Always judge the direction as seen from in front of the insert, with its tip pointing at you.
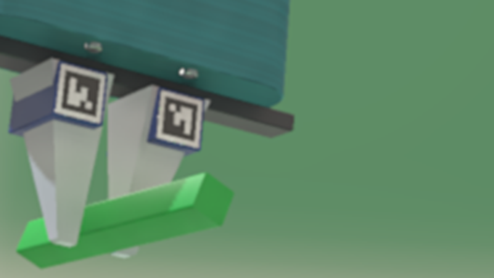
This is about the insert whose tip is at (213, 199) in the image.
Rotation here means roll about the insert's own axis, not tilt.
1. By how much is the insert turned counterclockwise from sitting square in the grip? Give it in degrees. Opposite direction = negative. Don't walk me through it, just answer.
-19
